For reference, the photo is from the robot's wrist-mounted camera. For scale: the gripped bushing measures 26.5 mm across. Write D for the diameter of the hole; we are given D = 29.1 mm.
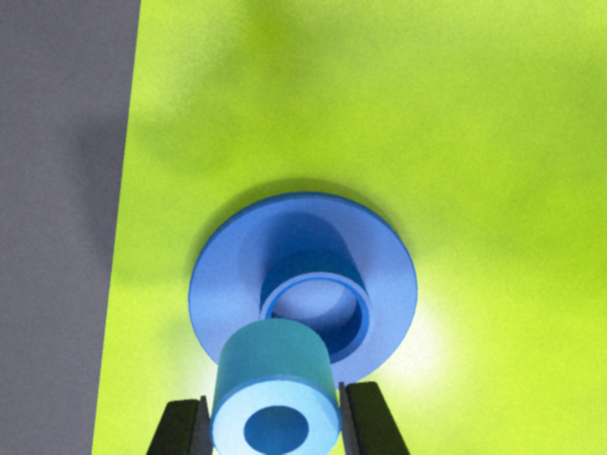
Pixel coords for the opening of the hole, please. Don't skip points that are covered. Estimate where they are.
[317, 323]
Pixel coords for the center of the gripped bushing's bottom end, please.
[274, 365]
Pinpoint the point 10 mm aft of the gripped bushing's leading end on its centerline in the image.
[275, 395]
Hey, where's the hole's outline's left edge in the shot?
[271, 328]
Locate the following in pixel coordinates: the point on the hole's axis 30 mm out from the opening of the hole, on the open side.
[328, 392]
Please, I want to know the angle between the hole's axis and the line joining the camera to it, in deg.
35
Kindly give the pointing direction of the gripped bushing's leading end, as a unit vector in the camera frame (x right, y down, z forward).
[-0.08, -0.37, 0.93]
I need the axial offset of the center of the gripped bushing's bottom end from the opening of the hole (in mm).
31.1
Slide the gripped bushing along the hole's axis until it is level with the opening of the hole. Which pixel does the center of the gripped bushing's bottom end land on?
[273, 297]
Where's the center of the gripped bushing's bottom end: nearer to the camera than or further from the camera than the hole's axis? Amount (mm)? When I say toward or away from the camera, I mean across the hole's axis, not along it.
11.0 mm nearer
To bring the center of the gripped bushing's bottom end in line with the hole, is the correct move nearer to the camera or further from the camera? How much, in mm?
11.0 mm further
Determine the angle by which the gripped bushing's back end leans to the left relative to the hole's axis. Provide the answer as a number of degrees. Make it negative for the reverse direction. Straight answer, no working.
-1
